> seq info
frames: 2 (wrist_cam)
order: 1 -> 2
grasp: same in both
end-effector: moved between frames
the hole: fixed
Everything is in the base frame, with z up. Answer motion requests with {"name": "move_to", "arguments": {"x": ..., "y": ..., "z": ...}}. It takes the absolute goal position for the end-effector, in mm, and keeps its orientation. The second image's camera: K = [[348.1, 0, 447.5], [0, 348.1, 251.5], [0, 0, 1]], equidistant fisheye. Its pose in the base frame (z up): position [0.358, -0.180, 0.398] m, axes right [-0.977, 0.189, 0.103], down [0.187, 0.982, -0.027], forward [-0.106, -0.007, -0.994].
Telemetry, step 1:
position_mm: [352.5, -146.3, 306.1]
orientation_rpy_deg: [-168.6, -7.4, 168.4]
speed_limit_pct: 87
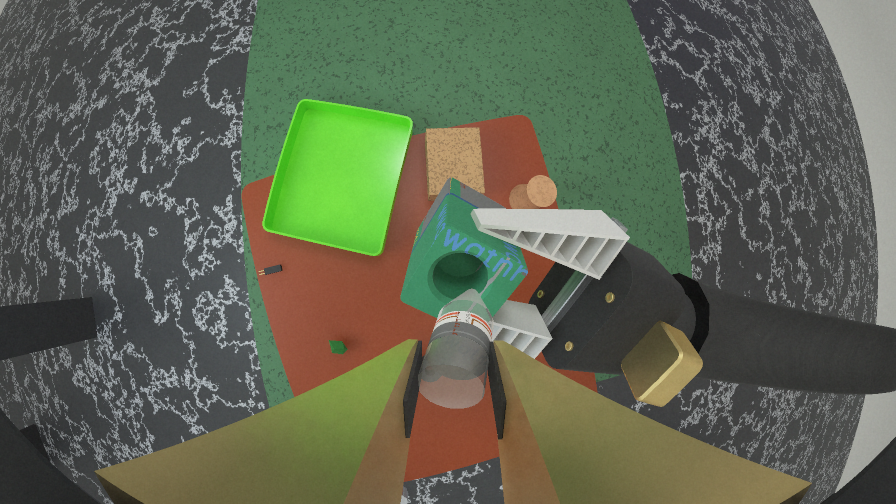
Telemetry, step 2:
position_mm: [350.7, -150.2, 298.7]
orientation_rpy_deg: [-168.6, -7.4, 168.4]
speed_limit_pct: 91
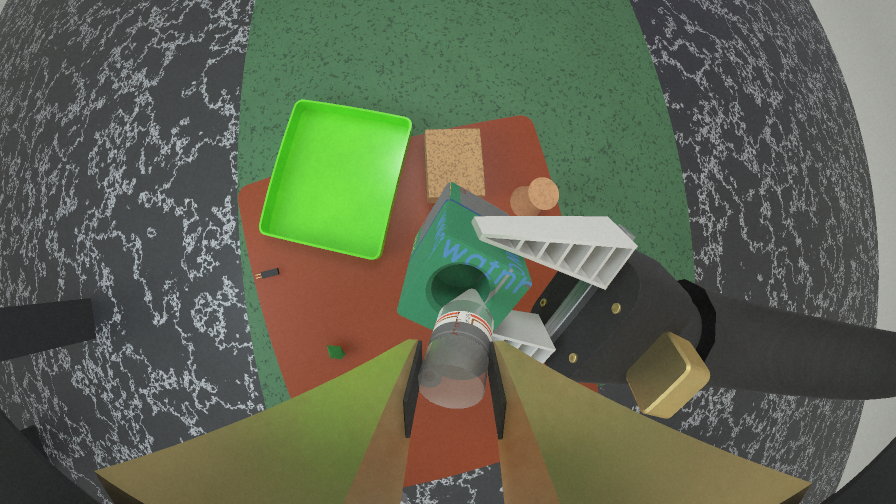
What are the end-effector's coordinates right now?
[350.7, -150.2, 298.7]
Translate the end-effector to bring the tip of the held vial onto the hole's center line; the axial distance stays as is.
{"name": "move_to", "arguments": {"x": 354.8, "y": -151.2, "z": 298.3}}
